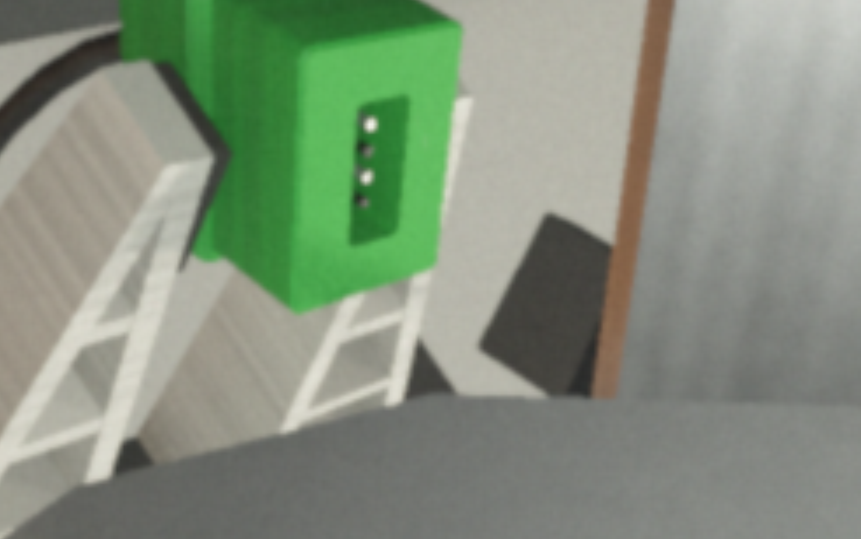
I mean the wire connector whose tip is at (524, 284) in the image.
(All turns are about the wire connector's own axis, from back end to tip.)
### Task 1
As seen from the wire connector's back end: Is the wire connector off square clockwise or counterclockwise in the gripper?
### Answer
Clockwise
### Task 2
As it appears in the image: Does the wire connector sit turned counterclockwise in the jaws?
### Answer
No
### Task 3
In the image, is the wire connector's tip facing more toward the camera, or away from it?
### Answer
Away
